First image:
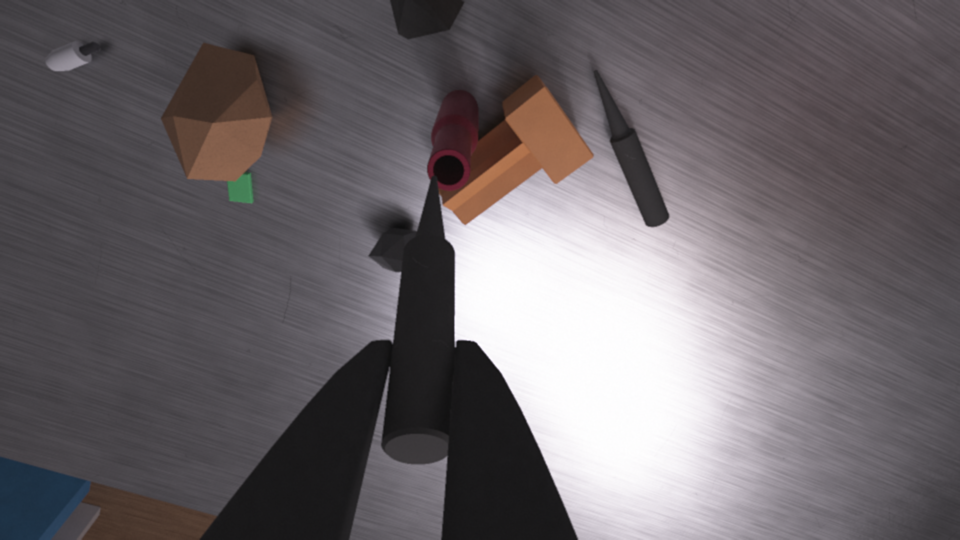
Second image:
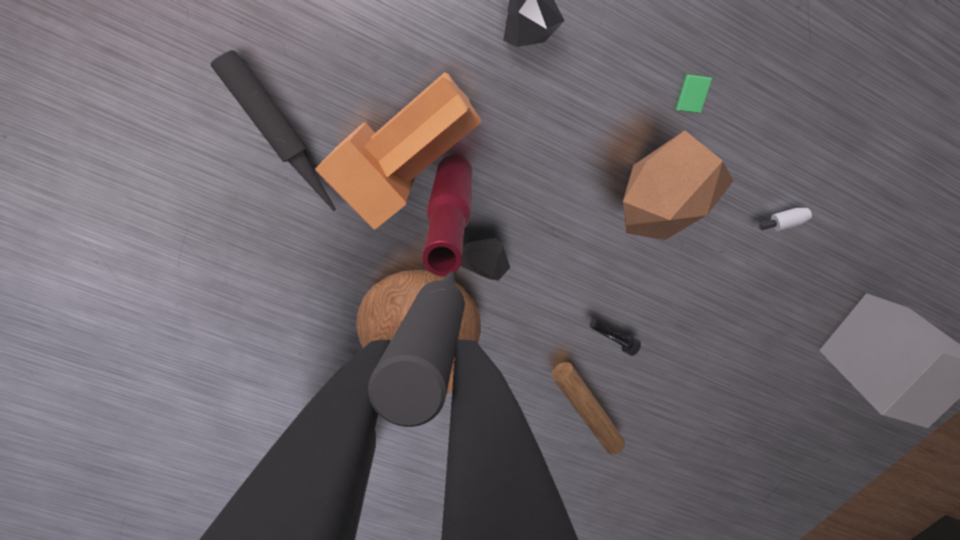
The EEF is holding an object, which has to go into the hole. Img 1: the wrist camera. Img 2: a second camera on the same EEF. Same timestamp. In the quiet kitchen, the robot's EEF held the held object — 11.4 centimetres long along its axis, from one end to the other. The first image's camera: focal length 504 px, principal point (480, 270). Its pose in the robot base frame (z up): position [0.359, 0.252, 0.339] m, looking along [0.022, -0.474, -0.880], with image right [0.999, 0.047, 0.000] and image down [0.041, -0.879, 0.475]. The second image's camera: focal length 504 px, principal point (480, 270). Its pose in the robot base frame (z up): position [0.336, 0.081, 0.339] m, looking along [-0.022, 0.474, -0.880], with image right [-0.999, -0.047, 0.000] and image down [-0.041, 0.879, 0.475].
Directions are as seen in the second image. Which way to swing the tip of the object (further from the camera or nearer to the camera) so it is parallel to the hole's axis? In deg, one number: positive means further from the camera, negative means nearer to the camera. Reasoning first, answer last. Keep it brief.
If it were straight, the object would be seen about 29° from end-on
It's seen about 14° from end-on
Its back end leans 29 - 14 = 15° nearer to the camera, so its tip points further from the camera
Answer: -15

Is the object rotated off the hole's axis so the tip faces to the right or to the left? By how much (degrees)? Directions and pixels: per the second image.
Right, 4°

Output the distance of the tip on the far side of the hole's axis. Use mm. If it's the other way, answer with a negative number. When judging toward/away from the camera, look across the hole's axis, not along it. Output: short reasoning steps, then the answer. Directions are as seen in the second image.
The second image: tip at (451, 274), hole at (441, 259)
The first image: tip at (434, 178), hole at (448, 170)
Let g be the gap along the axis, d the offset away from the second image's camera, and s the offset to the right in the second image
s ≈ 5.1 mm
In the second image it looks 6.1 mm out along the axis: 0.46 g + 0.89 d - 0.02 s = 6.1
In the first image it looks 4.1 mm out along the axis: 0.3 g - 0.95 d + 0.06 s = 4.1
Solving: g = 13.2 mm, d = 0.2 mm
Answer: +0.2
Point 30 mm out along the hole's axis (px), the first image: (444, 194)
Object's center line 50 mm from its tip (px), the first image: (428, 264)
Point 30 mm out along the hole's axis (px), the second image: (437, 292)
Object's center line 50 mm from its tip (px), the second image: (438, 308)
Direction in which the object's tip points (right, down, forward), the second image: [0.03, -0.22, 0.98]
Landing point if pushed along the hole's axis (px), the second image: (452, 261)
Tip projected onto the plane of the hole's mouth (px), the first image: (436, 168)

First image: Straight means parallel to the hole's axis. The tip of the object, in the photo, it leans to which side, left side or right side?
left

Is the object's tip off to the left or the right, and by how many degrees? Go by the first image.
The left, 5°
